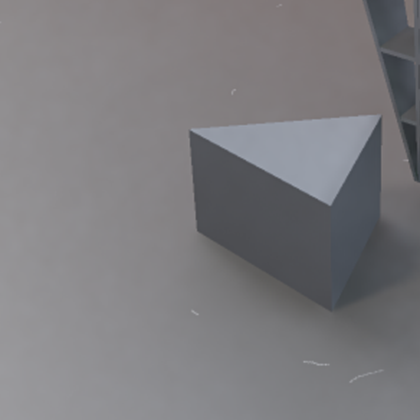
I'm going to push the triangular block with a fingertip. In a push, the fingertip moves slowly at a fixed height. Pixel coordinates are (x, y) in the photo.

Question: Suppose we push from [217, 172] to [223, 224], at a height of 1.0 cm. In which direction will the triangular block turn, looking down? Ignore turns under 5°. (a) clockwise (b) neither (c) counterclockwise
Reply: c

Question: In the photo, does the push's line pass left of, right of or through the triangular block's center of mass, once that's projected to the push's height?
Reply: Left of it

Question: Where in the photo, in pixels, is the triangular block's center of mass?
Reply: [301, 200]

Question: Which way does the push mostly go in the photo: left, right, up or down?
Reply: down
